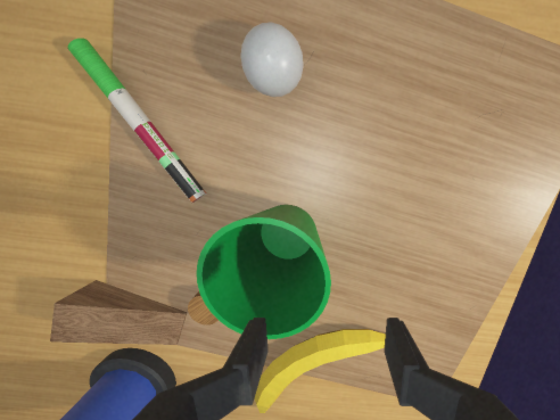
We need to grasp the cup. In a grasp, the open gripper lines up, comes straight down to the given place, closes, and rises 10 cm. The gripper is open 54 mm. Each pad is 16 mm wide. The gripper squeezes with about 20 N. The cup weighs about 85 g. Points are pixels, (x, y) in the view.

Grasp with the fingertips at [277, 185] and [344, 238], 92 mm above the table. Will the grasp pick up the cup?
No.
